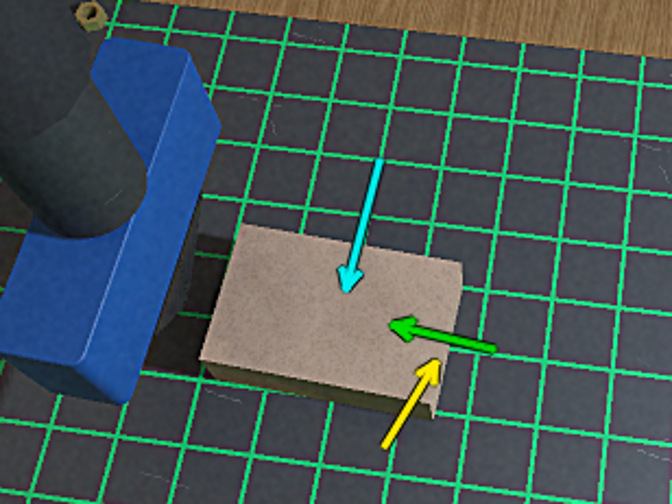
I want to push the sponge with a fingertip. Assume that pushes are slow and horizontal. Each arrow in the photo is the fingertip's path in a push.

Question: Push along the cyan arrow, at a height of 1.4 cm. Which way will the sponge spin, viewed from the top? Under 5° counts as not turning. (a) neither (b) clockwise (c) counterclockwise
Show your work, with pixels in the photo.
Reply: The push goes from [379, 161] to [346, 288].
In the photo, it goes mostly down.
The center of mass is at [336, 321].
The push's line passes through the center of mass.
Pushing down, through the center of mass, slides it with almost no turn.
Answer: a
